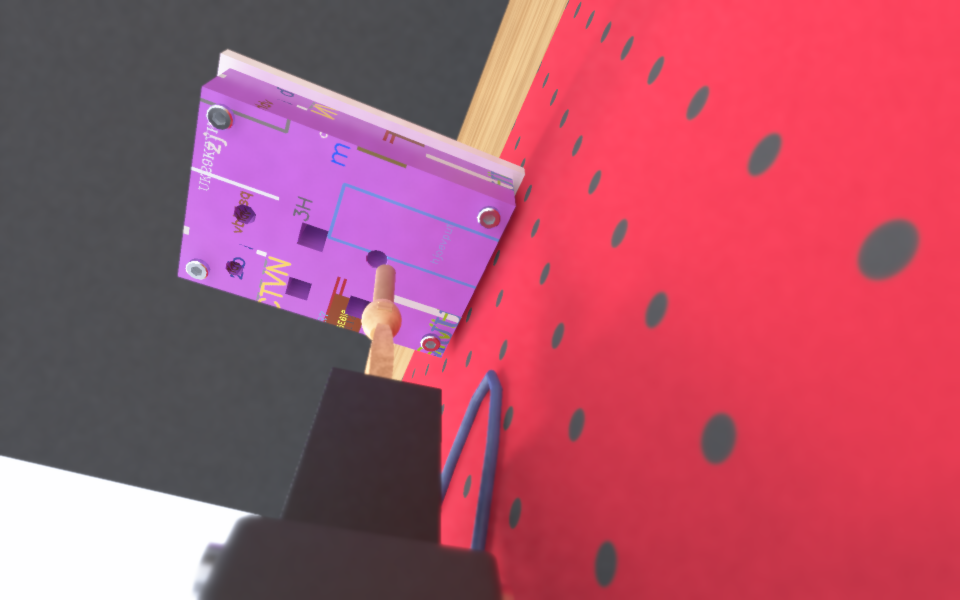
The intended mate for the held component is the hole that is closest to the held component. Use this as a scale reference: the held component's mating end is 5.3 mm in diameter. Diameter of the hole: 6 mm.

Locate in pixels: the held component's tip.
(385, 272)

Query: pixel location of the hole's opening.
(376, 259)

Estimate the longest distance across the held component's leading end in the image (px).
20

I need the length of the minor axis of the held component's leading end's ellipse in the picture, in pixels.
16

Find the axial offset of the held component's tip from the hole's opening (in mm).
11.5

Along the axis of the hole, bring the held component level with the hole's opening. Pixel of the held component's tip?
(391, 250)

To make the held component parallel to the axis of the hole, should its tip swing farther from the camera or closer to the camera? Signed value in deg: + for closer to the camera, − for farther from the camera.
0

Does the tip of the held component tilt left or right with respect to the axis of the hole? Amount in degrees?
5° left

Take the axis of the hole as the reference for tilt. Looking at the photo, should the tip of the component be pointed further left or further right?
It should be pointed further right.

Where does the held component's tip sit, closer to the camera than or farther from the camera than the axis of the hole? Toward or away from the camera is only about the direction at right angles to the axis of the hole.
Closer

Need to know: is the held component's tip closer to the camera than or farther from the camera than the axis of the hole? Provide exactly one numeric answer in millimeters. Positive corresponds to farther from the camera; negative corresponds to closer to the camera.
-4.2
